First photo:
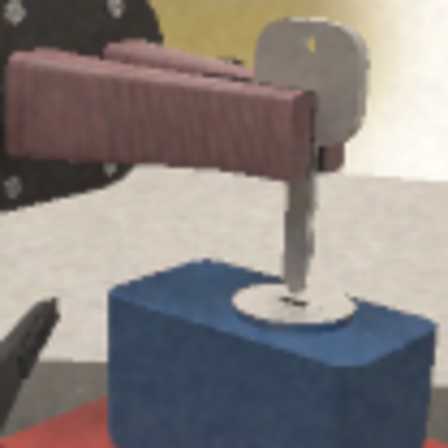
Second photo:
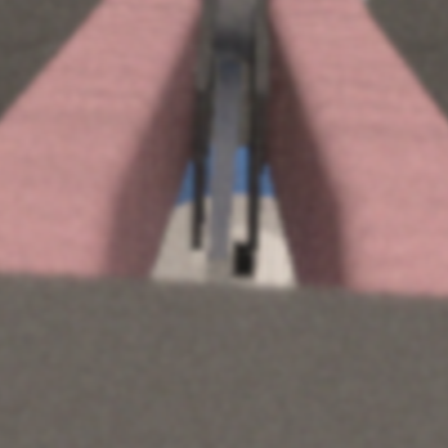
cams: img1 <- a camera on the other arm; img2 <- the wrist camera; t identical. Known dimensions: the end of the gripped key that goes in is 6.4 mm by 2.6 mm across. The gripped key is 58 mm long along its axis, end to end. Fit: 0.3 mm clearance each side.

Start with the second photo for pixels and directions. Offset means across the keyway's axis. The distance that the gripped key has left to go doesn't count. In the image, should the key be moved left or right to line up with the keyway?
Right

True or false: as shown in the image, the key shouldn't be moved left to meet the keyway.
True

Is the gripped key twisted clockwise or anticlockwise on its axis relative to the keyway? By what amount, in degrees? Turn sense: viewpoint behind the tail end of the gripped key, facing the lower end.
Hard to tell from this view: probably between 12° clockwise and 18° anticlockwise. I'd look again from closer, or from another side.

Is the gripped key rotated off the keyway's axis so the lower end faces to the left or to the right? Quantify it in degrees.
1° left
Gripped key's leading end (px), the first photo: (296, 292)
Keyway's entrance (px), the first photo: (294, 302)
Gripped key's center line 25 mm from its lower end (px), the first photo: (303, 179)
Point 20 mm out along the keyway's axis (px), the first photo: (300, 210)
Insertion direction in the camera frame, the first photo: [-0.08, 0.91, 0.40]
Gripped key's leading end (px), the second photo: (217, 260)
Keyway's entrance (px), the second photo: (244, 260)
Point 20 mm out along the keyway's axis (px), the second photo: (252, 126)
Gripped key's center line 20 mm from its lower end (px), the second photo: (226, 125)
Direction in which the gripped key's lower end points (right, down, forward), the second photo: [-0.04, 0.89, 0.45]
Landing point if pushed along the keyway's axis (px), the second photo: (217, 266)
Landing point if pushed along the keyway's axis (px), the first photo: (296, 297)

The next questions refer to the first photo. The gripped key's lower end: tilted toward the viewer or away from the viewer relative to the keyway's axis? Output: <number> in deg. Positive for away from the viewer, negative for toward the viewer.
1
